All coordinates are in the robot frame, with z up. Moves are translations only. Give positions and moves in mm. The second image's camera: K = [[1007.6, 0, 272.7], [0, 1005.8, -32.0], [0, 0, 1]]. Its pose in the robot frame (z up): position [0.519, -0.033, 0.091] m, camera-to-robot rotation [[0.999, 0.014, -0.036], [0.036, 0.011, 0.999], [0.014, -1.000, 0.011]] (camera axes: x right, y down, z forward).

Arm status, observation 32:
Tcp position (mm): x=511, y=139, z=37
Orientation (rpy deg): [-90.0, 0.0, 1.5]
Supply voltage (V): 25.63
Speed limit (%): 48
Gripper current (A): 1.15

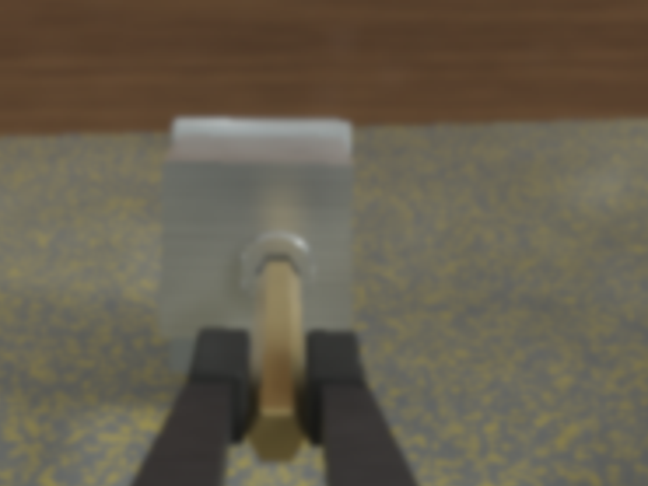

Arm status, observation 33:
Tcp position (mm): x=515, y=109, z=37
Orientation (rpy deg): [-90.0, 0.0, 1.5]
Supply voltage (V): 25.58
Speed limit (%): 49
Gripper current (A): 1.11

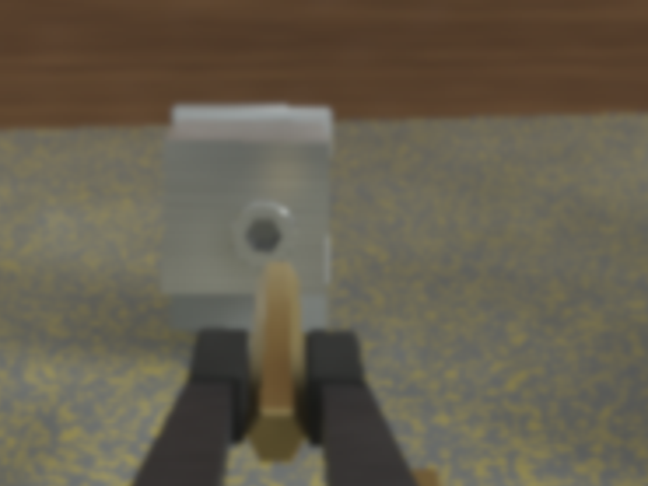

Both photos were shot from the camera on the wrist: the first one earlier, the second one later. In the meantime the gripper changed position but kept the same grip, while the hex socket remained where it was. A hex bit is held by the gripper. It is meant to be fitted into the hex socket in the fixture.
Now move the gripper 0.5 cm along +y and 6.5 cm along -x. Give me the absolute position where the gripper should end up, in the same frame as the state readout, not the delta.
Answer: x=450, y=114, z=37
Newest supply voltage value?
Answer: 25.58 V
